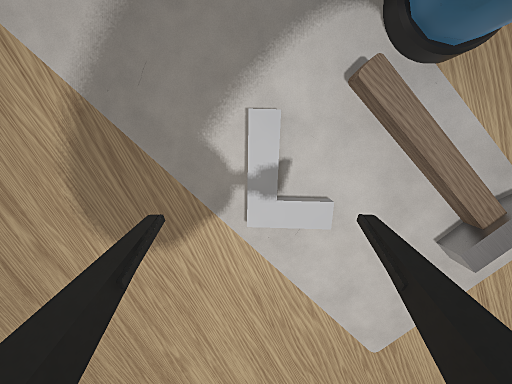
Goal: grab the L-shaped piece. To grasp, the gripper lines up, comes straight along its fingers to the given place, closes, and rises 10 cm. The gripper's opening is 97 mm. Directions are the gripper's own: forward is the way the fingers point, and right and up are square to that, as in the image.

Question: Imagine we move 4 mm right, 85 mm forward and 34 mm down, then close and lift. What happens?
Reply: It's held firmly, and lifts cleanly.

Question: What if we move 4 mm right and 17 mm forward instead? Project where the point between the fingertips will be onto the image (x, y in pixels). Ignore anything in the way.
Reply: [266, 197]

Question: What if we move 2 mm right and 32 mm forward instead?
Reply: [263, 184]
